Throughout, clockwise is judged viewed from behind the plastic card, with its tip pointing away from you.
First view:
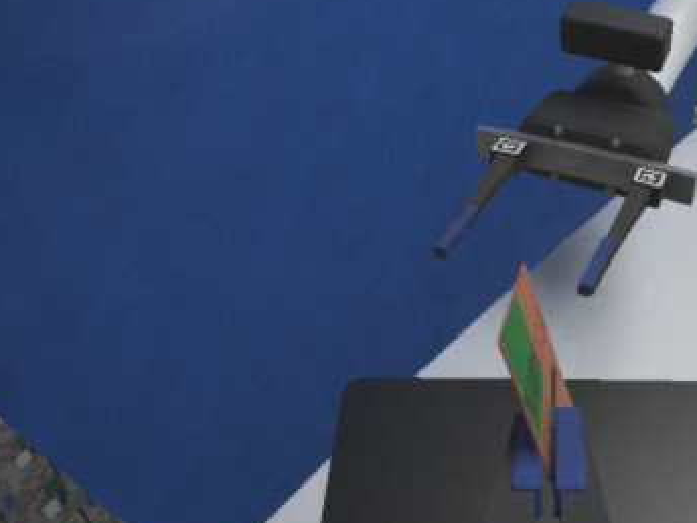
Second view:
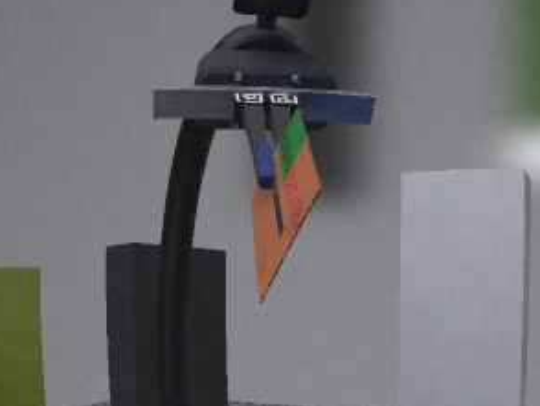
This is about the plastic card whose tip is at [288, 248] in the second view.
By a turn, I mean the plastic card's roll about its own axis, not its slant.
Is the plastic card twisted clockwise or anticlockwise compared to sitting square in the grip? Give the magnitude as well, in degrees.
anticlockwise, 20 degrees
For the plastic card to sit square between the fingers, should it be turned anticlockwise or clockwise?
clockwise
